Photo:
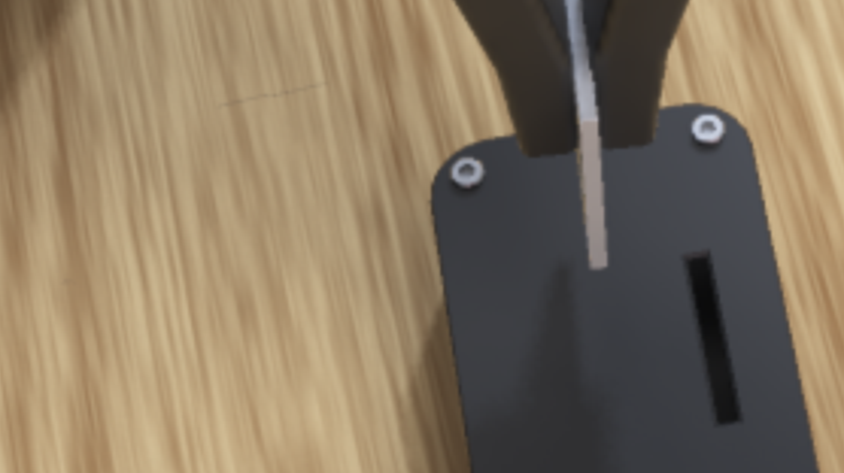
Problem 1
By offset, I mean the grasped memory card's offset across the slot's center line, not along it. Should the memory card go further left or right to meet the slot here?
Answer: right
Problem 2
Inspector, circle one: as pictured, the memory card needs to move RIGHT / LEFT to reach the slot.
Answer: Right
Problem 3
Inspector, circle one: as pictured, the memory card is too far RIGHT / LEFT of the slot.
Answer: Left
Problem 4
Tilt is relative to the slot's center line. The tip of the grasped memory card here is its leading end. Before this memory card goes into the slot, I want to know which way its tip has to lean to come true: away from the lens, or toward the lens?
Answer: Away from the lens
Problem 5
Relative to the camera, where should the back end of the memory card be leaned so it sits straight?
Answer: Toward the camera
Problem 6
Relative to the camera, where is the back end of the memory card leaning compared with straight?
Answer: Away from the camera
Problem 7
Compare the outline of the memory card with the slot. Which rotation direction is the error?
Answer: Clockwise
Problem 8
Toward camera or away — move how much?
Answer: 16 mm toward the camera.
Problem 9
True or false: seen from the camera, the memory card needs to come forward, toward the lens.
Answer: True
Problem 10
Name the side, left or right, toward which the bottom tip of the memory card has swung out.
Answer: left
